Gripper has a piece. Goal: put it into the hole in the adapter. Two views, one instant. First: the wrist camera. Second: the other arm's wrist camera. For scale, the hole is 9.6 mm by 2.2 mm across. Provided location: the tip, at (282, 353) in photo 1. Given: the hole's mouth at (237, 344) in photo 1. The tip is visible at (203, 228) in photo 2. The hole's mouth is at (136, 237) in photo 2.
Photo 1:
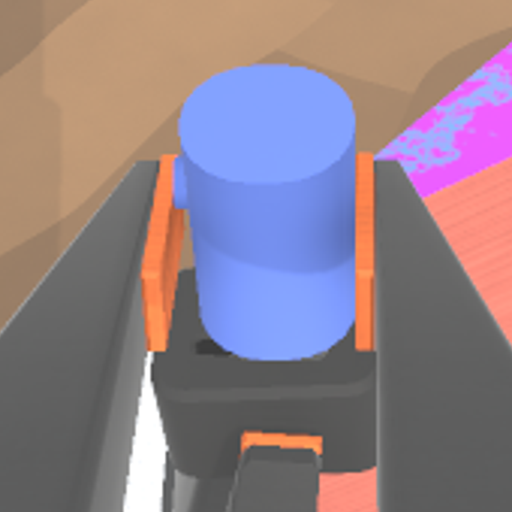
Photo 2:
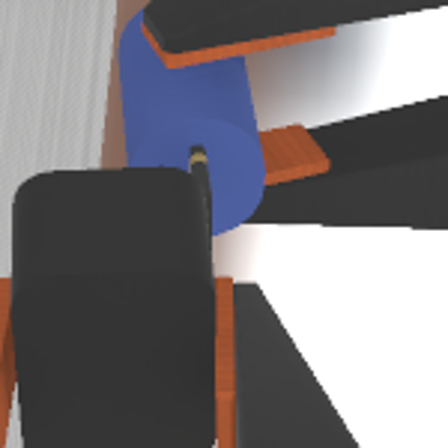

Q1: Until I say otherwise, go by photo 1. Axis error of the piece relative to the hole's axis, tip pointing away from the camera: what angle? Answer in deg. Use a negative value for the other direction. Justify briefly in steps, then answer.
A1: If it were straight, the piece would be seen about 36° from end-on
It's seen about 37° from end-on
Its tail end leans 37 - 36 = 1° further from the camera, so its tip points nearer to the camera
=> -1
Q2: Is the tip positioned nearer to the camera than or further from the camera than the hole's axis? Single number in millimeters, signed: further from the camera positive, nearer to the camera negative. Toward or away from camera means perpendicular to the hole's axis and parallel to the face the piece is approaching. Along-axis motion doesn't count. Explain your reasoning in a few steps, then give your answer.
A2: Photo 1: tip at (282, 353), hole at (237, 344)
Photo 2: tip at (203, 228), hole at (136, 237)
Let g be the gap along the axis, d the offset away from photo 1's camera, and s the offset to the right in photo 1
s ≈ 4.6 mm
In photo 1 it looks -1.8 mm out along the axis: 0.6 g + 0.8 d - 0.01 s = -1.8
In photo 2 it looks 7.2 mm across the axis (right is positive): -0.98 d - 0.19 s = 7.2
Solving: g = 8.1 mm, d = -8.2 mm
=> -8.2
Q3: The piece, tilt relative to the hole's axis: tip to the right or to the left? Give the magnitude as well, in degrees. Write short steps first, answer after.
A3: Tip at (282, 353)
30 mm back along its center line: (269, 157)
If it were straight, that would be at (253, 160)
The difference has a component of 16.0 px to the right
At about 10.85 px/mm, that's 16.0 / 10.85 = 1.5 mm
Its tail end leans asin(1.5 / 30) = 3° that way, so its tip points to the left
=> left, 3 deg
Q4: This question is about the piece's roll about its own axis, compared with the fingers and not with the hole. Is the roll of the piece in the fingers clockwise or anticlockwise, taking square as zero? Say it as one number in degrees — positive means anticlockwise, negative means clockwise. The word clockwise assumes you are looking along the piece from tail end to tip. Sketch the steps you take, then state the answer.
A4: Across its tip, its midline runs from (240, 353) to (324, 353)
Square in the fingers, that would run from (240, 353) to (324, 353)
So it's rolled about 0°
=> 0
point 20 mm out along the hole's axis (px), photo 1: (216, 227)
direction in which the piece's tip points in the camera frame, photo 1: [0.00, 0.69, 0.72]
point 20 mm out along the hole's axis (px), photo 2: (128, 118)
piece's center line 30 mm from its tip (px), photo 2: (183, 75)
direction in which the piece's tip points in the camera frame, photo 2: [0.09, 0.59, -0.80]
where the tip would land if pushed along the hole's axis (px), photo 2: (209, 279)
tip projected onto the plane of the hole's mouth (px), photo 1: (288, 397)
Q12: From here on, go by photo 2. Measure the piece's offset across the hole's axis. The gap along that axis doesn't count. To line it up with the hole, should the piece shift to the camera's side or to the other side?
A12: the camera's side
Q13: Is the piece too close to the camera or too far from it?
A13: Too far
